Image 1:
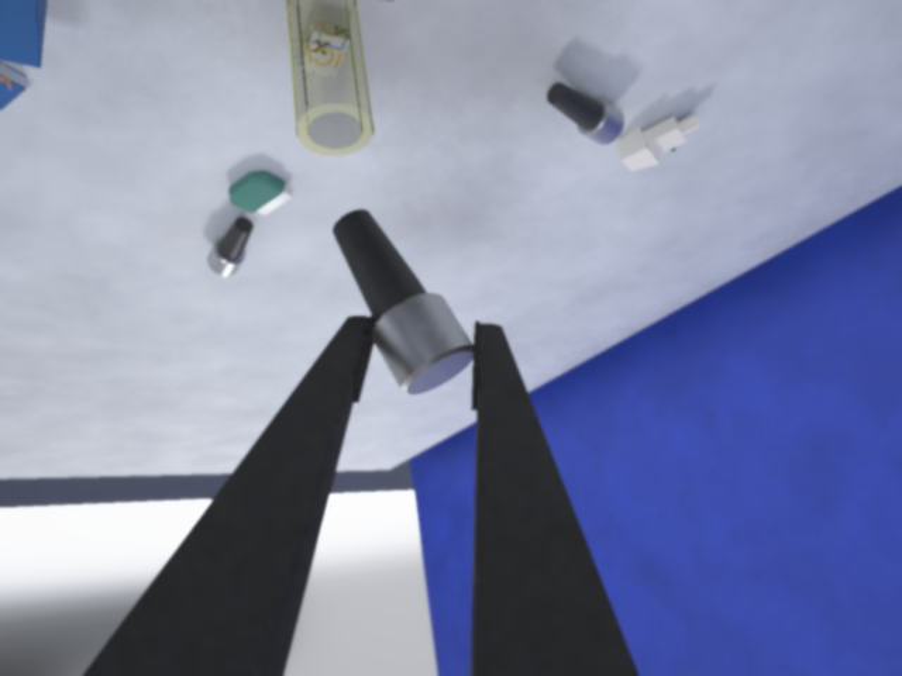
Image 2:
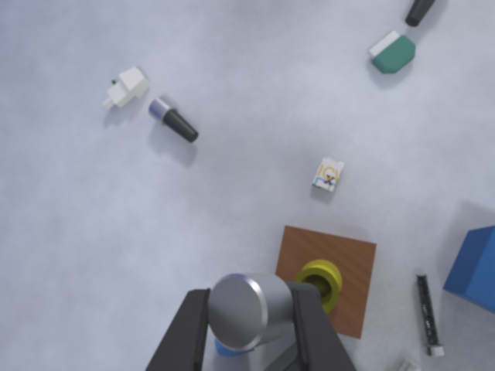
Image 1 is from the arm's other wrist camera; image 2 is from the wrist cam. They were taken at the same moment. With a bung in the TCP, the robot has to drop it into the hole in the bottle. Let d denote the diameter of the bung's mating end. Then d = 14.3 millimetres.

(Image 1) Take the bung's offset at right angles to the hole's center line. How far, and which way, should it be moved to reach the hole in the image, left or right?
1.6 mm left
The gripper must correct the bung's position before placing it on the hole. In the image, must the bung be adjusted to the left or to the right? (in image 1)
To the left
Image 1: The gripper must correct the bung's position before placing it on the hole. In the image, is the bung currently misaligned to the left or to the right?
To the right
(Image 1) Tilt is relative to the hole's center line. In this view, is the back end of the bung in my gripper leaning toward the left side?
No
